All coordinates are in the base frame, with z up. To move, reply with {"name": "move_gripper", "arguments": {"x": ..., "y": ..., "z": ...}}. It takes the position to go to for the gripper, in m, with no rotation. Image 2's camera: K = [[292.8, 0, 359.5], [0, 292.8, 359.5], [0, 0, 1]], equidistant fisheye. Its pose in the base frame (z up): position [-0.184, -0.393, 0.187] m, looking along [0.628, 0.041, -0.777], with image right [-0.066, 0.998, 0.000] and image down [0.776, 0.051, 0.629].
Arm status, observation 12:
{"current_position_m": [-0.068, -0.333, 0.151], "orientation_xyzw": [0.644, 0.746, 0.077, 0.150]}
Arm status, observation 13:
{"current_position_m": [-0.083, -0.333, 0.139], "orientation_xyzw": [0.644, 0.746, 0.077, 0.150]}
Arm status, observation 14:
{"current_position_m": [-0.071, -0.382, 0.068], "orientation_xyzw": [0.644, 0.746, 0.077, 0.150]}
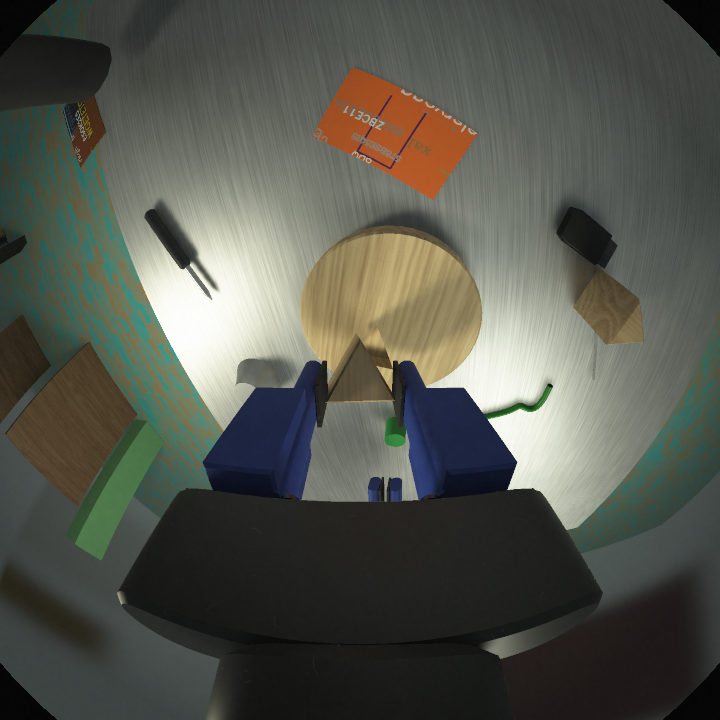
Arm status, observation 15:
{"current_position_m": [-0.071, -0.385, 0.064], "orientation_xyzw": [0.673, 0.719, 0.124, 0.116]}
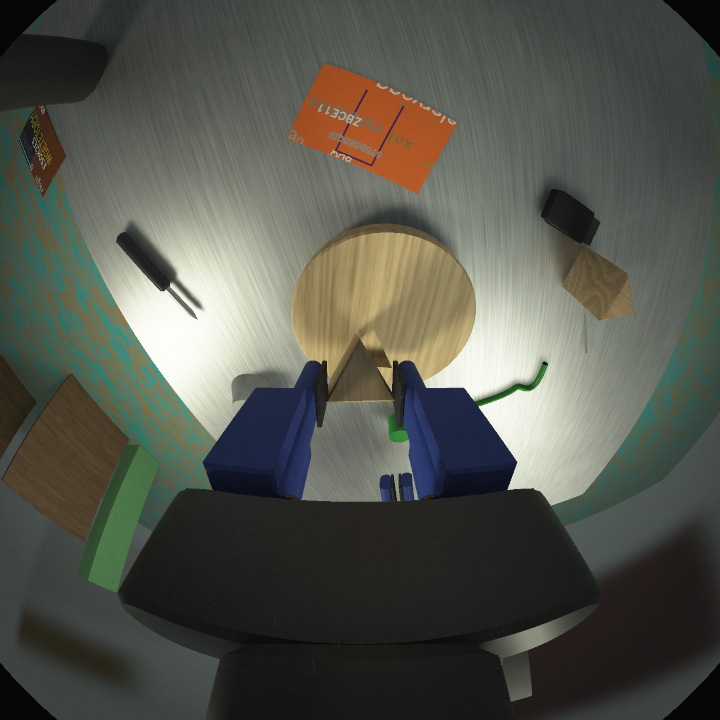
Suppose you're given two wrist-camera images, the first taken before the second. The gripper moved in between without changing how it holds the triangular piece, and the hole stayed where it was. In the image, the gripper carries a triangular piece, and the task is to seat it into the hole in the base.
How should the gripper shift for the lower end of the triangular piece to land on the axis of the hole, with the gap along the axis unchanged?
{"name": "move_gripper", "arguments": {"x": -0.072, "y": -0.377, "z": 0.064}}
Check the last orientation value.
[0.673, 0.719, 0.124, 0.116]
